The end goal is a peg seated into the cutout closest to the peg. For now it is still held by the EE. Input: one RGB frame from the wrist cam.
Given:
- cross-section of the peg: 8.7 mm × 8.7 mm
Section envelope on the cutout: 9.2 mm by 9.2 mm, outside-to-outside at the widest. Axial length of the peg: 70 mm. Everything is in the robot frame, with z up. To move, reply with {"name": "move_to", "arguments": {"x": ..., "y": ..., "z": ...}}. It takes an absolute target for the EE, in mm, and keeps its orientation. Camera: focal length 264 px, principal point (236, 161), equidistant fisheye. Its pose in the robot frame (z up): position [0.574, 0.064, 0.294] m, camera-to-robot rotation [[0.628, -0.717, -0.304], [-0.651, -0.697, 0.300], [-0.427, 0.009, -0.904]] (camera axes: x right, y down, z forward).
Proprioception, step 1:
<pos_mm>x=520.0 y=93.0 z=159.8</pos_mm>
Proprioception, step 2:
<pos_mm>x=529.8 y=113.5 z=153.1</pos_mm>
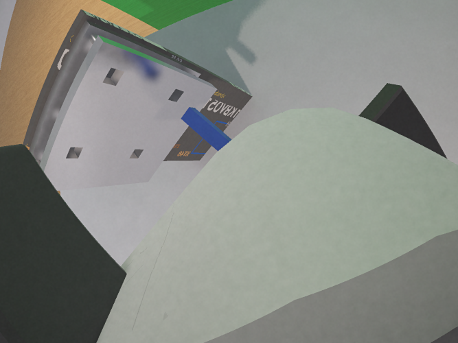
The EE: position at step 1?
x=520.0 y=93.0 z=159.8
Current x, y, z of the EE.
x=529.8 y=113.5 z=153.1
